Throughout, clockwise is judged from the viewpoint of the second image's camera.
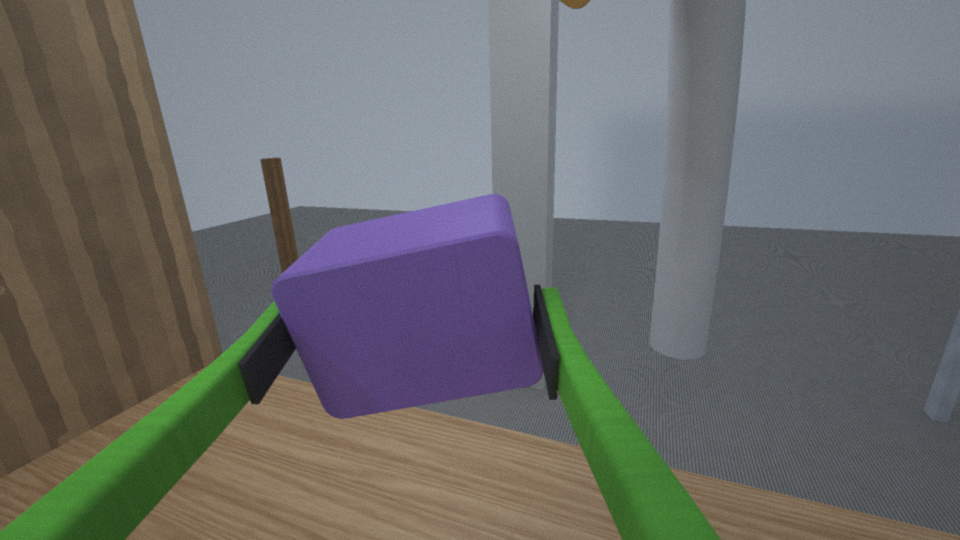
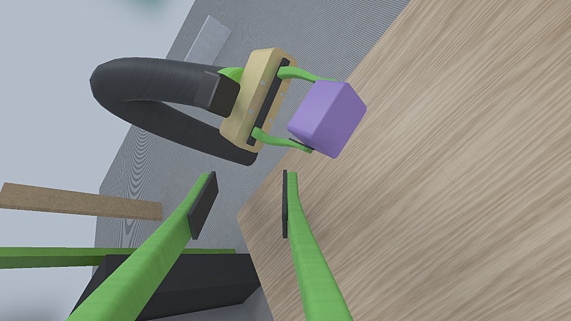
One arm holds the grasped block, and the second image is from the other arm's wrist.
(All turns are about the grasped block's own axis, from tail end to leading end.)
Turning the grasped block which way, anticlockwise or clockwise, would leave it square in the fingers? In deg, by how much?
anticlockwise, 11°
